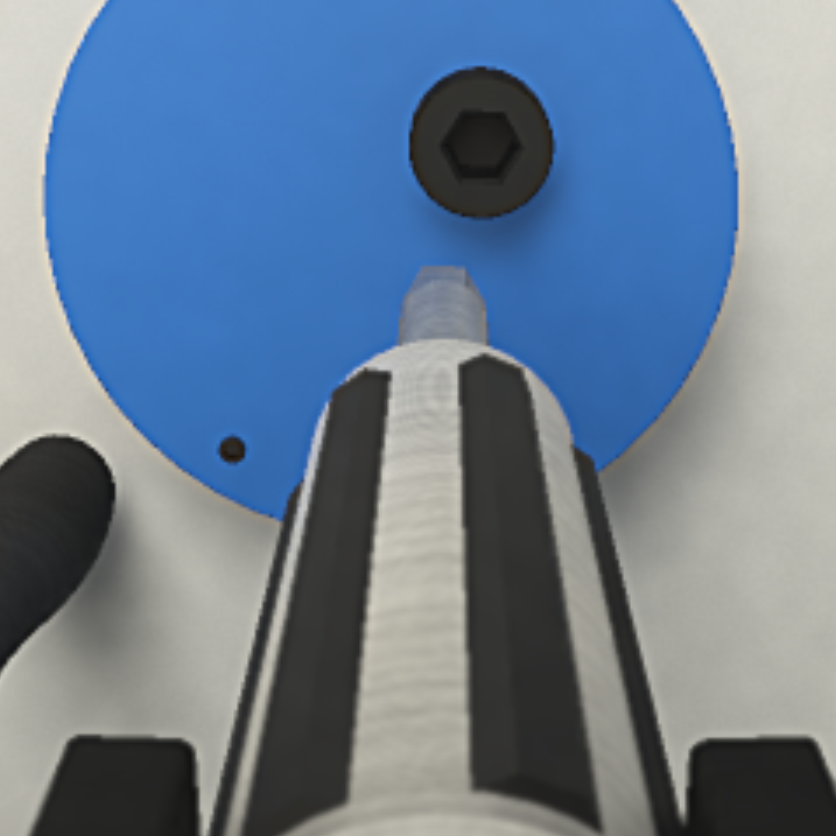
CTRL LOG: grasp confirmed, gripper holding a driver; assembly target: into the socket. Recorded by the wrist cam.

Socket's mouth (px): [481, 147]
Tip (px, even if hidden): [443, 300]
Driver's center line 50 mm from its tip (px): [443, 440]
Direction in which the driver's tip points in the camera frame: [-0.01, -0.24, 0.97]

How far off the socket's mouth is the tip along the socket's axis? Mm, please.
Hard to tell from nearly end-on: about 23 to 48 mm. A look from the side would help.
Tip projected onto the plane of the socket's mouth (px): [443, 225]
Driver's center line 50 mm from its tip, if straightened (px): [443, 440]

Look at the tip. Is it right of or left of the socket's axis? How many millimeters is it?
Left, 5 mm

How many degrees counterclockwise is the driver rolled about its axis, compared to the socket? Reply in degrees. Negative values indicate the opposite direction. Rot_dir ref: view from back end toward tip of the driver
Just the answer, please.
1.9

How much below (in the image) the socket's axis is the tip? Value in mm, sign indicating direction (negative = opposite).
11

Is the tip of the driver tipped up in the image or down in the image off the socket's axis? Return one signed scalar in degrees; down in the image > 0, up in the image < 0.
0.0

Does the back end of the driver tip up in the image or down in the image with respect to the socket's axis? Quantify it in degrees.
0.0 deg
